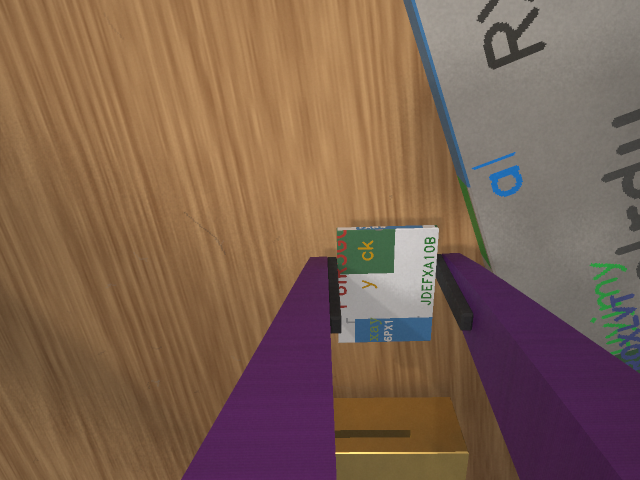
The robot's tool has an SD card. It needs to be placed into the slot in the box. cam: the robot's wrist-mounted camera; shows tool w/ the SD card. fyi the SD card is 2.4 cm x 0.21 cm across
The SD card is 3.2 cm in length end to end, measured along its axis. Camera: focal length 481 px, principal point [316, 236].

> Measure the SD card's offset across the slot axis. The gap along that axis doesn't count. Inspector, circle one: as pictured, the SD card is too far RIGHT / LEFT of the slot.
Right
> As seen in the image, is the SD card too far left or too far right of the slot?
Too far right
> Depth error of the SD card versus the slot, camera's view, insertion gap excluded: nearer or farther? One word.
farther
